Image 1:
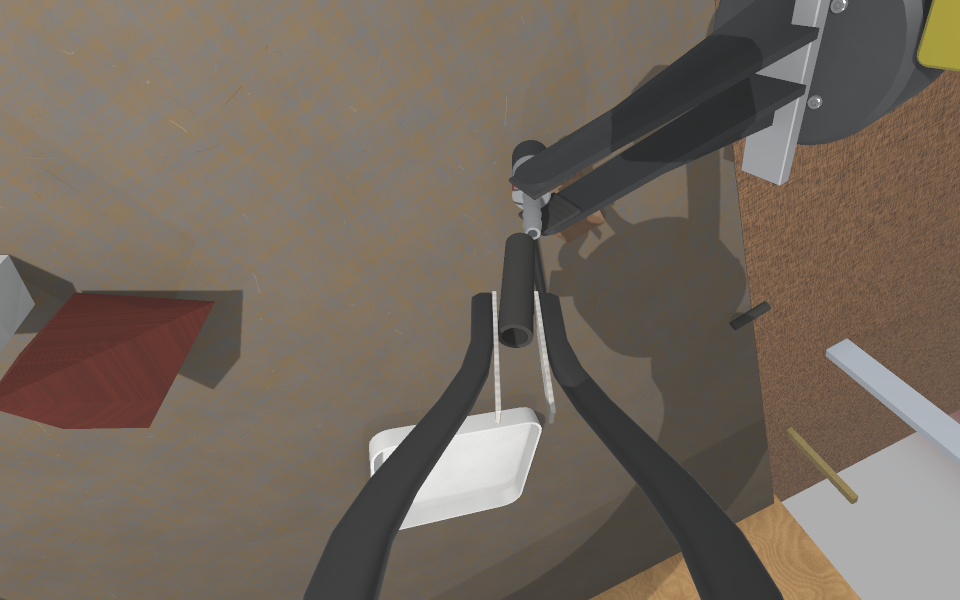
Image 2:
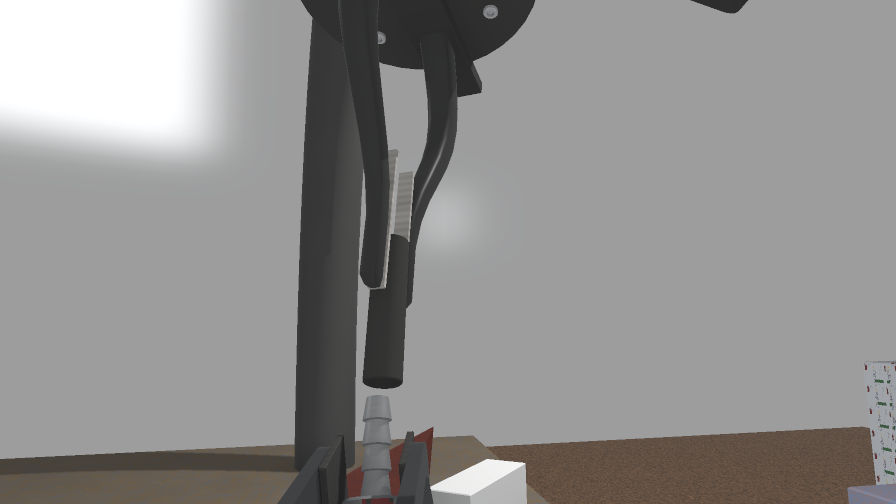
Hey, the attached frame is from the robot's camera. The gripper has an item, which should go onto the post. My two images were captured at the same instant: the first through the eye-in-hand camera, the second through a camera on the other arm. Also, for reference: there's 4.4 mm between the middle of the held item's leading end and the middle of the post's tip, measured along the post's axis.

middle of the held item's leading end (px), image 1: (520, 244)
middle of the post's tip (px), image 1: (532, 233)
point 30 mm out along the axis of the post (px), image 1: (534, 303)
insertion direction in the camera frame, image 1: [0.06, -0.74, 0.67]
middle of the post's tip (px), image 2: (377, 398)
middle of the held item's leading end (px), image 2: (382, 383)
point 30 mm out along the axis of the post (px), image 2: (379, 276)
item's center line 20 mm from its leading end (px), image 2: (387, 304)
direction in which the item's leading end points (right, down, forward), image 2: [-0.01, 0.86, -0.50]
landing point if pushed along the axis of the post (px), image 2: (382, 402)
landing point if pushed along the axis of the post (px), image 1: (520, 235)
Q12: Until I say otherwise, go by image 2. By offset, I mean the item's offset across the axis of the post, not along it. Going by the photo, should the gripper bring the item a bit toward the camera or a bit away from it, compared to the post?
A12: A bit toward the camera, 3.8 mm.
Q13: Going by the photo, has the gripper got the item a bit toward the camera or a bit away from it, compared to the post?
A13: A bit away from the camera, 3.8 mm.
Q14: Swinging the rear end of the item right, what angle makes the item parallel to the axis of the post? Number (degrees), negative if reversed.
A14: -3
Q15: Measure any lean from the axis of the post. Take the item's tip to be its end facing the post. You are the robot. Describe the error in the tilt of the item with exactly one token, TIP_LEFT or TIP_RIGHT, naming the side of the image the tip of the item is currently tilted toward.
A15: TIP_LEFT
